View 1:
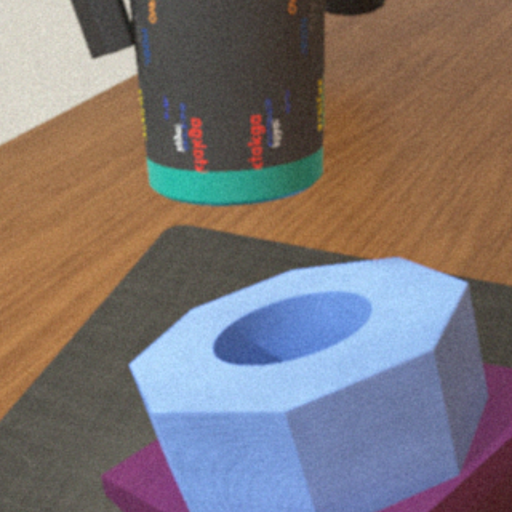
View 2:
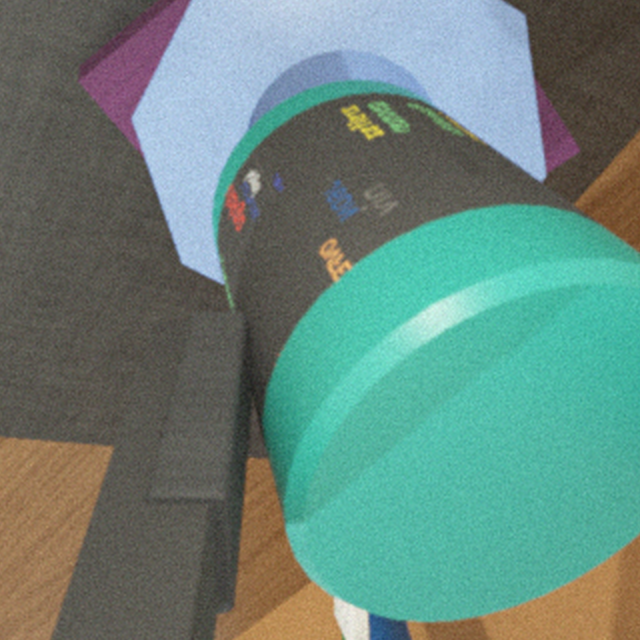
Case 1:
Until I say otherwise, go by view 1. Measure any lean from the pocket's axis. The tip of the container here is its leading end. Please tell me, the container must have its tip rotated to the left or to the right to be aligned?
To the right.
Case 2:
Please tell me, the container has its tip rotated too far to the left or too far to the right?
Too far to the left.
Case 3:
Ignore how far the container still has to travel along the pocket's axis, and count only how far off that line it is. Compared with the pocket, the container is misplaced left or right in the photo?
Left
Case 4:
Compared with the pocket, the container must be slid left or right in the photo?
Right
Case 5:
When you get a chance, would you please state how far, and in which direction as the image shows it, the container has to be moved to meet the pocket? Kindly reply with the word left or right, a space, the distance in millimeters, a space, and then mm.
right 4 mm
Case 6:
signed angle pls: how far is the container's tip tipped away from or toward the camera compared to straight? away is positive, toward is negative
+7°
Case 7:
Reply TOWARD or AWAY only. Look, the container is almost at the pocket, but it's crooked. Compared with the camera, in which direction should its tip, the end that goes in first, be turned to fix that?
TOWARD
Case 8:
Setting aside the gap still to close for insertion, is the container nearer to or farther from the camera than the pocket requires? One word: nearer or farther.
farther
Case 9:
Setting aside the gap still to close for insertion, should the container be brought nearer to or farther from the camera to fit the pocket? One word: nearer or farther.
nearer
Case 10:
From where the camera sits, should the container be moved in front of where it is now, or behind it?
in front
